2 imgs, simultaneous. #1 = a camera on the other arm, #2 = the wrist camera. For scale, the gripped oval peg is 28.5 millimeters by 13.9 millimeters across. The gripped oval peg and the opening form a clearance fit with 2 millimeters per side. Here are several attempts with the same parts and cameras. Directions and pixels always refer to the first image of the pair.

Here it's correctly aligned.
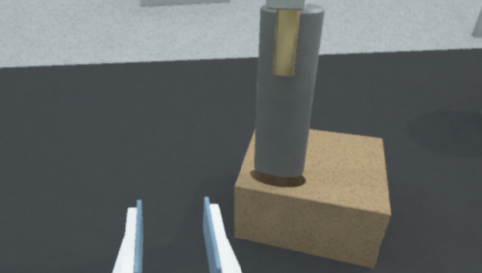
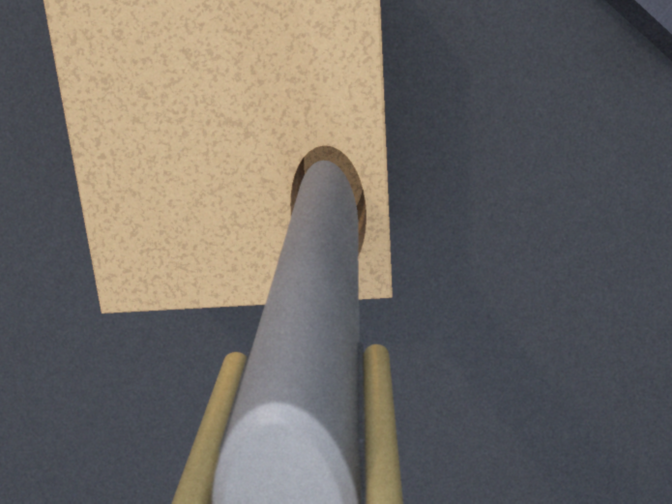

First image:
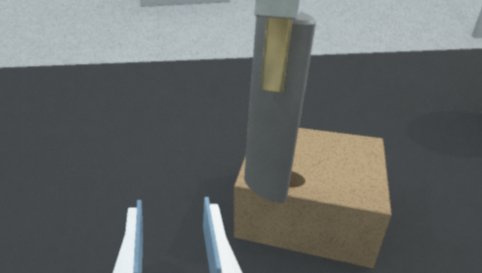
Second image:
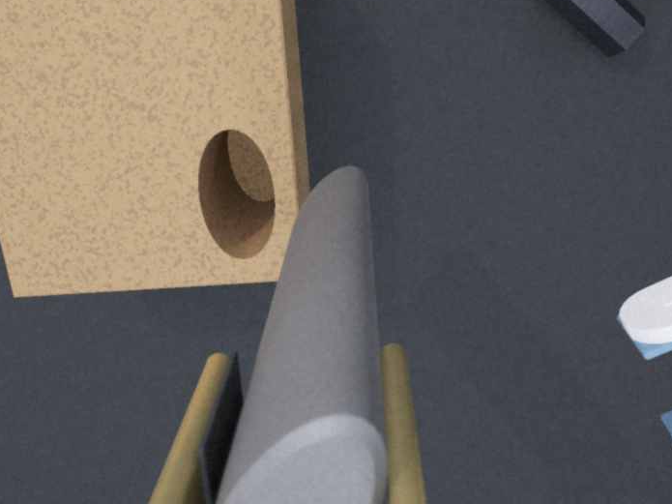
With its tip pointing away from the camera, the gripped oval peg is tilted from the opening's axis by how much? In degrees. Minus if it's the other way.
-1
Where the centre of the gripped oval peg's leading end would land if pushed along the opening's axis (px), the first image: (263, 200)

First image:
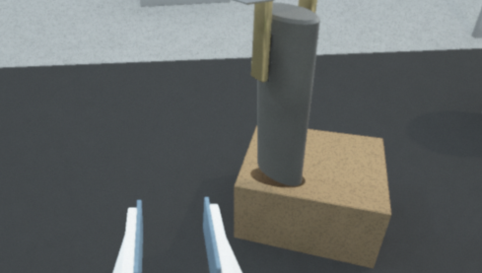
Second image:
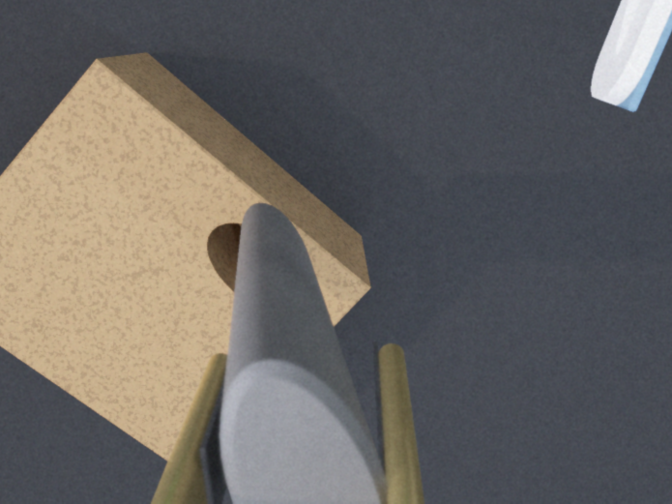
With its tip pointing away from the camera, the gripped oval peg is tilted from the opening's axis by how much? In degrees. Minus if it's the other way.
8
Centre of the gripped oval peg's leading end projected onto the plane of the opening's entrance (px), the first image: (277, 186)

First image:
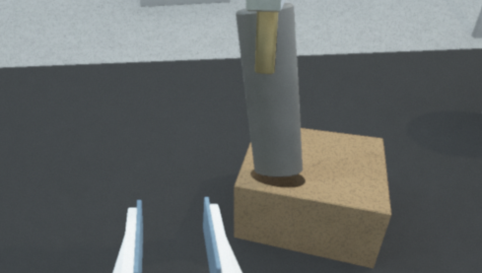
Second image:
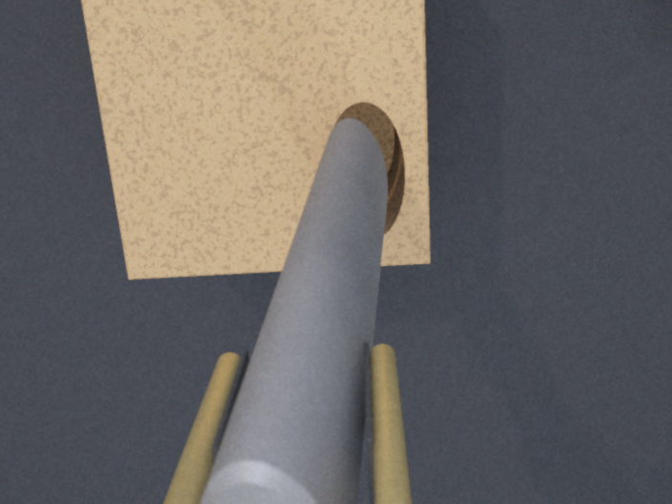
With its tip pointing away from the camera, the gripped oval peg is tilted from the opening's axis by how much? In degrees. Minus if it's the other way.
-6
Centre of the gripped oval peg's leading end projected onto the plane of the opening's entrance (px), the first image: (277, 174)

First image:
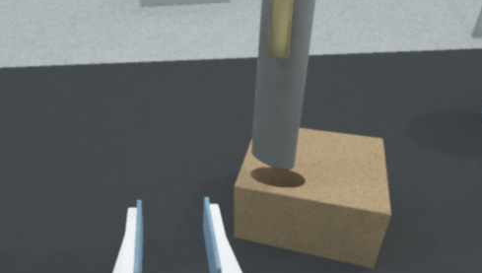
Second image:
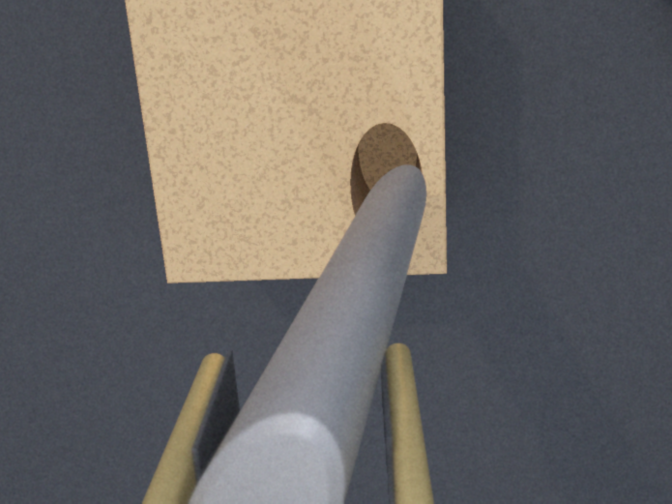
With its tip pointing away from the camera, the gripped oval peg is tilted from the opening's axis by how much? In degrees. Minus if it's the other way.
-8
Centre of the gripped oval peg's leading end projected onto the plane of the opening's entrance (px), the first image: (270, 176)

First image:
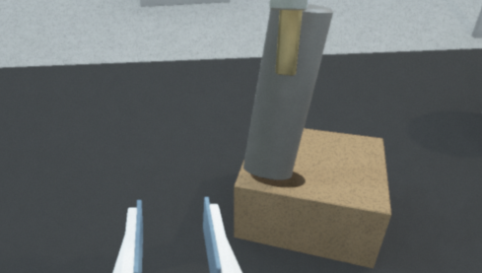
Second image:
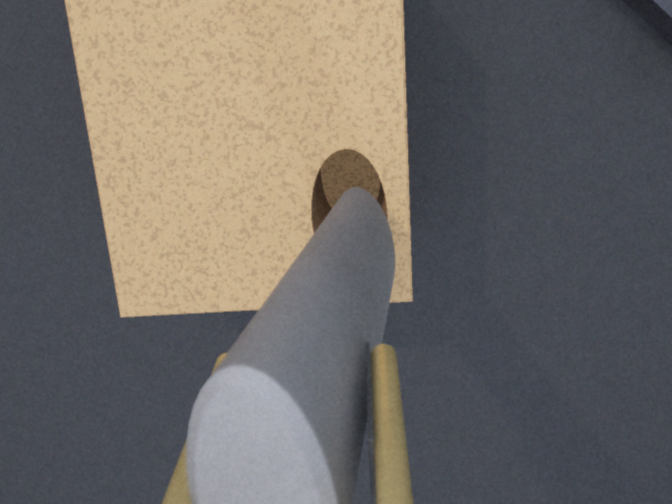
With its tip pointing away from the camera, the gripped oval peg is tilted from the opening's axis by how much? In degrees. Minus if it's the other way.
-6
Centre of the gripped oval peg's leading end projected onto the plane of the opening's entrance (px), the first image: (266, 178)
